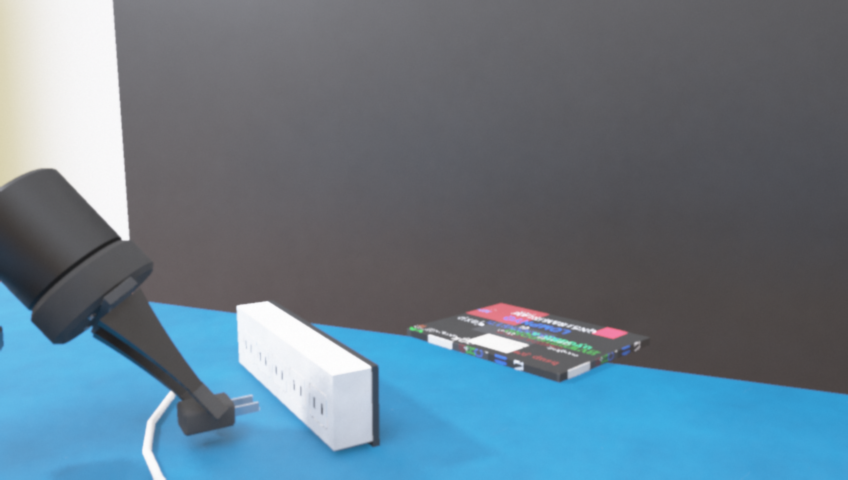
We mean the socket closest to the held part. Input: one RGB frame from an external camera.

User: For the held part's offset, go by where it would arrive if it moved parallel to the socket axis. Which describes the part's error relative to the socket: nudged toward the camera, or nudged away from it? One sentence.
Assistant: It's nudged away from the camera.
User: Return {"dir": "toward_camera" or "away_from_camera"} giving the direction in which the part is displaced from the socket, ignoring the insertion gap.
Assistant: {"dir": "away_from_camera"}
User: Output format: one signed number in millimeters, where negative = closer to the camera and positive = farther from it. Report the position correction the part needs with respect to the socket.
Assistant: -4.6
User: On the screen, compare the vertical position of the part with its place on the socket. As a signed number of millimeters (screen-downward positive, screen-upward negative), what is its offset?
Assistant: +4.0 mm
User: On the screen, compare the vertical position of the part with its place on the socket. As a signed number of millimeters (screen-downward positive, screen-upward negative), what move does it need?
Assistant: -4.0 mm
